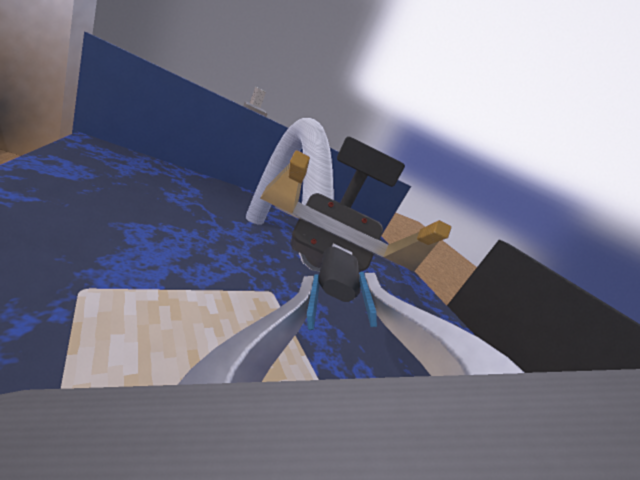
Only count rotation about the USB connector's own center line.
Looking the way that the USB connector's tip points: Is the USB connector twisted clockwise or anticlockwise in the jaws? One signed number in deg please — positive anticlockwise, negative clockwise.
-30
